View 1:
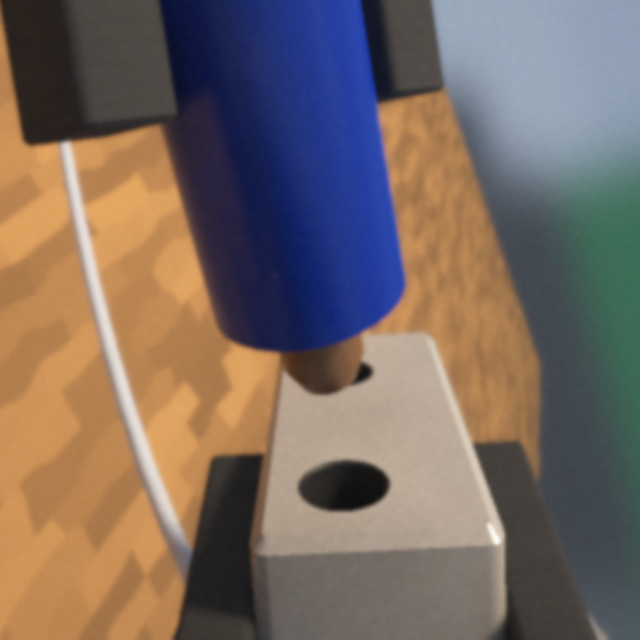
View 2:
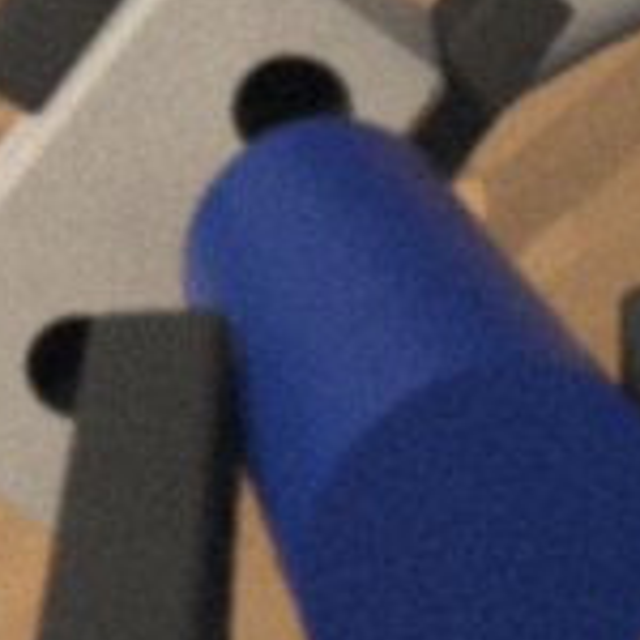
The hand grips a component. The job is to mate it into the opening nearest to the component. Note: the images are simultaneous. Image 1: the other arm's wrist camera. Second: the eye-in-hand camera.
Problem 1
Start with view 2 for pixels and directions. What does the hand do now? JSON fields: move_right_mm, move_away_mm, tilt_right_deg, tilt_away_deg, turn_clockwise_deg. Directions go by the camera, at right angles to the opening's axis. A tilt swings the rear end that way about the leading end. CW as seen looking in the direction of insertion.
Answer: {"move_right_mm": -0.2, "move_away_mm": -1.8, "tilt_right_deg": -13, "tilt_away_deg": 7, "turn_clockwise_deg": 0}

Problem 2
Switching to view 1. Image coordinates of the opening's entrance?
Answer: x=343, y=484

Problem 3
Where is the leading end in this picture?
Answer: x=327, y=377

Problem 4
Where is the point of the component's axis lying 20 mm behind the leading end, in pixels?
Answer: x=292, y=219

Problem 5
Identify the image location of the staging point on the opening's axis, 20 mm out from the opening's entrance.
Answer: x=334, y=315

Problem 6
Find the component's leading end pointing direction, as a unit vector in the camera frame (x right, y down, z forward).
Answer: [0.18, 0.91, 0.38]

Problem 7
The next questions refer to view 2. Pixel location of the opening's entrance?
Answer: x=292, y=110

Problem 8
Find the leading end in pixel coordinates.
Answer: x=289, y=199

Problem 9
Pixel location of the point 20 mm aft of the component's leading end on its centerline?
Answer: x=352, y=309

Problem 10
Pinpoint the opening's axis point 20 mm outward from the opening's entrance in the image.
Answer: x=285, y=226

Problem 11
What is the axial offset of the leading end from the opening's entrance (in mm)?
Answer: 12.4

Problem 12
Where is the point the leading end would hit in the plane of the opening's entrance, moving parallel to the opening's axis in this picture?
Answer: x=293, y=130

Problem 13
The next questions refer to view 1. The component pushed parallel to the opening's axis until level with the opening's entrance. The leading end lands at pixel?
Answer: x=333, y=478
